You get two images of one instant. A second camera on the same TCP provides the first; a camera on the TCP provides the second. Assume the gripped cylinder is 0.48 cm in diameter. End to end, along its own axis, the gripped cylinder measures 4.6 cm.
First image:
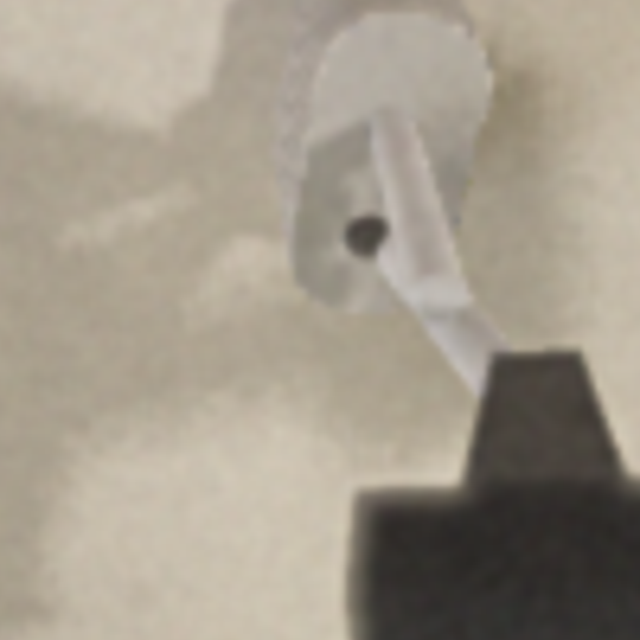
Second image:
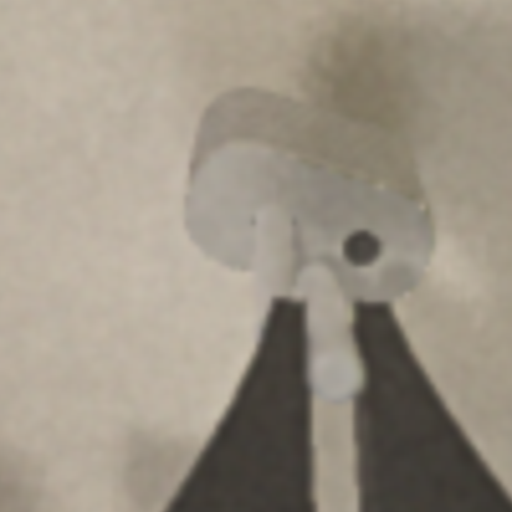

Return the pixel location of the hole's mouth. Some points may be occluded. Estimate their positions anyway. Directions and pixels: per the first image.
[368, 236]
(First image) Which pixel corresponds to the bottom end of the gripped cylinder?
[399, 250]
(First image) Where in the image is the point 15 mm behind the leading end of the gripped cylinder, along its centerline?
[458, 325]
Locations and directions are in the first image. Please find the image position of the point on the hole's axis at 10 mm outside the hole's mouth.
[379, 284]
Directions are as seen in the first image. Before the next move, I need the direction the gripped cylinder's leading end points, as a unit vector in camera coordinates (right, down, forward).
[-0.37, -0.50, 0.78]
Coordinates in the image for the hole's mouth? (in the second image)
[361, 248]
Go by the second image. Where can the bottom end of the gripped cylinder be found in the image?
[316, 281]
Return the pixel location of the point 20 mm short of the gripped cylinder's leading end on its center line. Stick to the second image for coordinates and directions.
[323, 316]
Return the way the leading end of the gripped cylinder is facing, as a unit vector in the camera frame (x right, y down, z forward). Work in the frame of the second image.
[0.00, -0.21, 0.98]
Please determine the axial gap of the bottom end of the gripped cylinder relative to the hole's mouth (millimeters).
16
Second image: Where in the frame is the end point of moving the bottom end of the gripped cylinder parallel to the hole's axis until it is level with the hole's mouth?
[312, 234]
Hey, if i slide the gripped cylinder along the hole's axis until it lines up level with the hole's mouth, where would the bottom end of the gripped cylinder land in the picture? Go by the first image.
[380, 176]
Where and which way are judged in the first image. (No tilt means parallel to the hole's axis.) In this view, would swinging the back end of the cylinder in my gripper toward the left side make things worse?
No
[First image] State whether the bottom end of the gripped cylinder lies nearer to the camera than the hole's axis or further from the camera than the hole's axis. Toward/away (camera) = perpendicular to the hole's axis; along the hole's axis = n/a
Nearer
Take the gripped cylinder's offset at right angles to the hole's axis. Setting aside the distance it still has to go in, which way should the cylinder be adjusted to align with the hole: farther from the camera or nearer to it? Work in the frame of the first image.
Farther
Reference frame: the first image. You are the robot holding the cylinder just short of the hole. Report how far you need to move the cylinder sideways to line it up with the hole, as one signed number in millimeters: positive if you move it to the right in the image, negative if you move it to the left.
-3 mm
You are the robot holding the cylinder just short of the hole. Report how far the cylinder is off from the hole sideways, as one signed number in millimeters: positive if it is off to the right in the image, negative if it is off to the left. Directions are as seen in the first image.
+3 mm
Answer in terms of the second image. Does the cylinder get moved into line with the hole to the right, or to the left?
right
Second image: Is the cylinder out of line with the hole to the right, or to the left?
left
